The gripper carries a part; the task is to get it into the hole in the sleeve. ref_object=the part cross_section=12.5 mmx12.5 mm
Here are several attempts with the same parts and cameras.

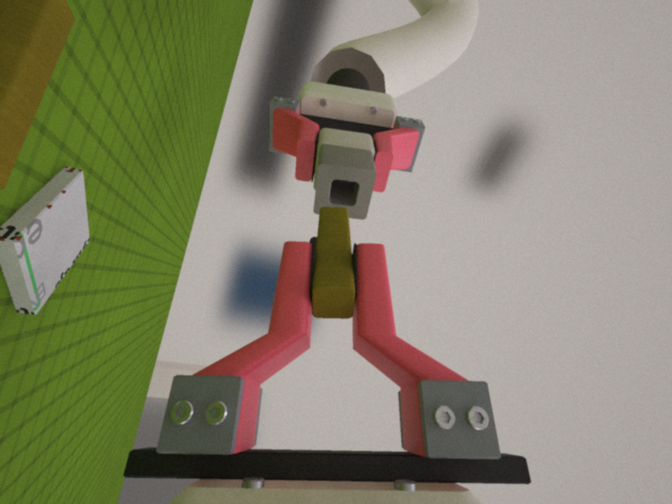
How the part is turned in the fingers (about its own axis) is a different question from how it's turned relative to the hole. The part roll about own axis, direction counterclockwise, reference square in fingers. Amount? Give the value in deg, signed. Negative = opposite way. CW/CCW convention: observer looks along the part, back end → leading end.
0

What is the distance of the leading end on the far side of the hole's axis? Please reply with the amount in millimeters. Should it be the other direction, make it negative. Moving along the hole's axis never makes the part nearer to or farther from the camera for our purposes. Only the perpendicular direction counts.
1

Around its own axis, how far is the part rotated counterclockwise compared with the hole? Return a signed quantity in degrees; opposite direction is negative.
6
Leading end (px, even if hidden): (333,219)
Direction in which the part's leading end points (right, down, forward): [0.00, -0.53, 0.85]

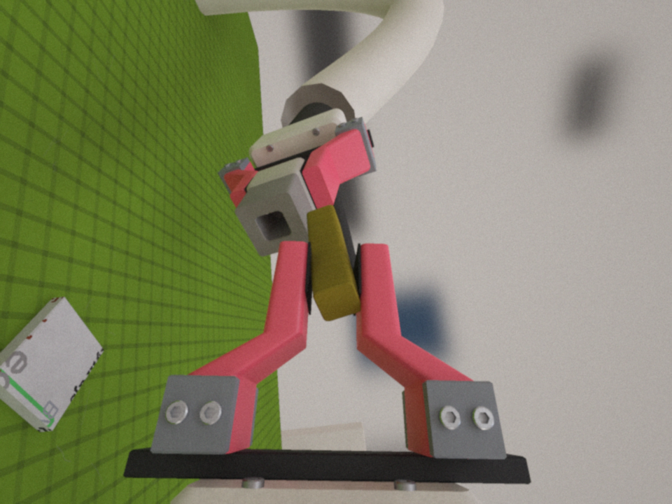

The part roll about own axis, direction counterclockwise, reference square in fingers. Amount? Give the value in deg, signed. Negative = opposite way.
20

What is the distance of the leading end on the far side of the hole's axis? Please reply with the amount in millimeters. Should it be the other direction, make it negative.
-13

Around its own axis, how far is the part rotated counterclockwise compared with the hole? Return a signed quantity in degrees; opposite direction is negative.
-2
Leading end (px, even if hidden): (323,220)
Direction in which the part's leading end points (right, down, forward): [-0.11, -0.53, 0.84]

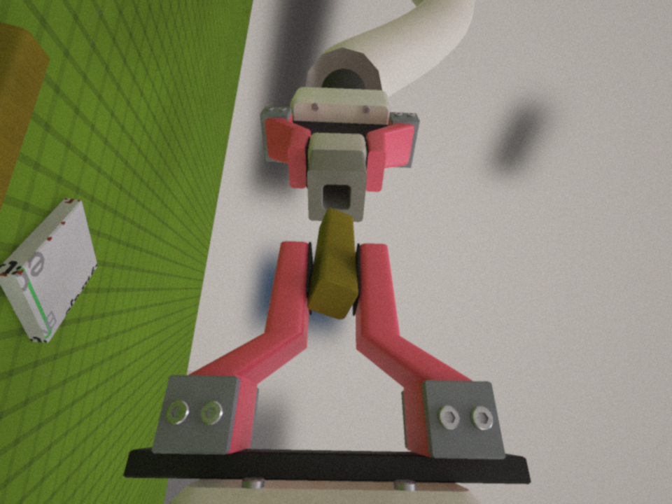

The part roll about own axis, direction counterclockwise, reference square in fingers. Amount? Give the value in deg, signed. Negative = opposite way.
-21

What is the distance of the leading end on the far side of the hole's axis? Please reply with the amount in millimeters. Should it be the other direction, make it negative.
3

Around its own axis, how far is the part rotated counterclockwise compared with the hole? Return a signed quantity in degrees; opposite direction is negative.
-21
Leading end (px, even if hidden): (336,223)
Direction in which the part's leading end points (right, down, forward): [0.02, -0.48, 0.88]

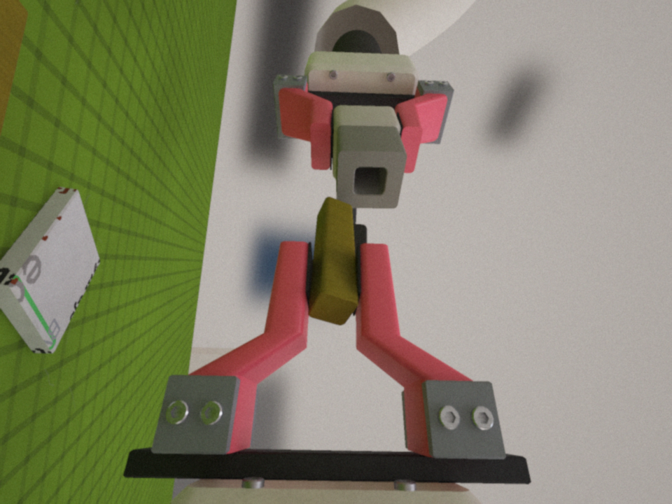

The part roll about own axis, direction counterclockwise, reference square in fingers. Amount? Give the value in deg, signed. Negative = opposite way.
-22

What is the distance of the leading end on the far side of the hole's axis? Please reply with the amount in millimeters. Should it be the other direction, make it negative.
9

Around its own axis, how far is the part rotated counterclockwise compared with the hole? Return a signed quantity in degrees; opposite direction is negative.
-22
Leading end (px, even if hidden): (334,211)
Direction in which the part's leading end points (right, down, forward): [0.01, -0.63, 0.78]
